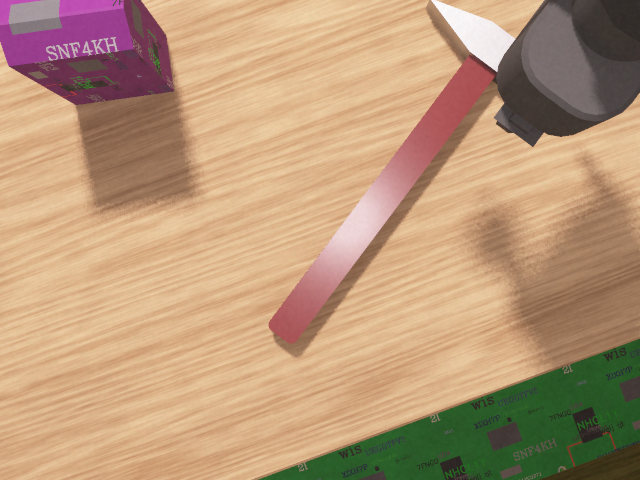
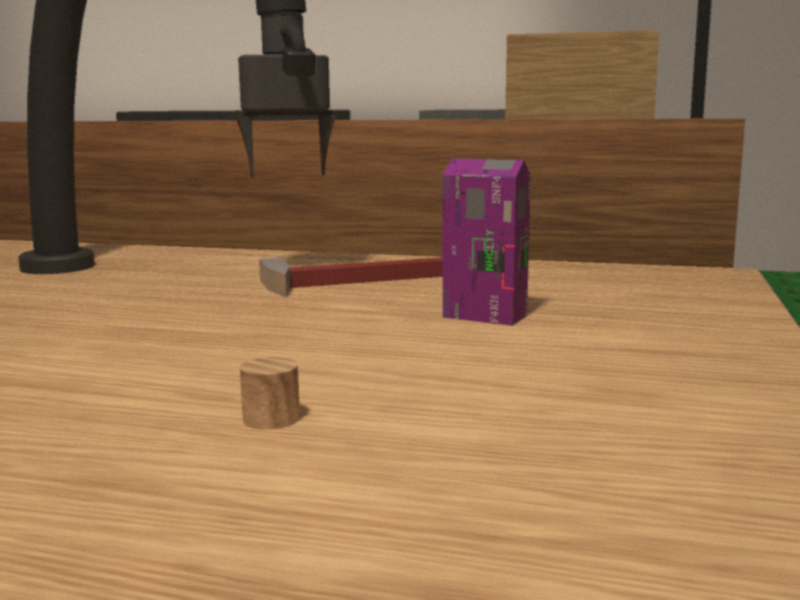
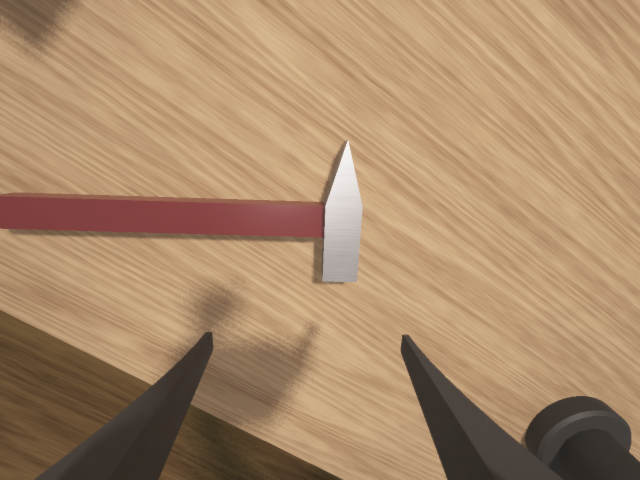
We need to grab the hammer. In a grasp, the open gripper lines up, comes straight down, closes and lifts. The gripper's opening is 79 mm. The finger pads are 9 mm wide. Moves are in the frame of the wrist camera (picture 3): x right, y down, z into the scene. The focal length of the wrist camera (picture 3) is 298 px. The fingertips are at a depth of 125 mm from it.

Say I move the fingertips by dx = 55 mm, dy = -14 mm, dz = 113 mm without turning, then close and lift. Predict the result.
A finger hits the hammer on the way in.

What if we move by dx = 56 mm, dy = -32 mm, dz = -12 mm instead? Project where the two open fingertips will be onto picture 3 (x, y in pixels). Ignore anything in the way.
(349, 266) and (555, 270)

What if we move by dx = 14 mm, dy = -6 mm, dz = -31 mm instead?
(221, 354) and (470, 356)

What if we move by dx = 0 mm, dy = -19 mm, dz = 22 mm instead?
(228, 285) and (389, 288)

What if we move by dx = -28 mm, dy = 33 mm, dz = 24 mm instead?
(172, 390) and (331, 391)
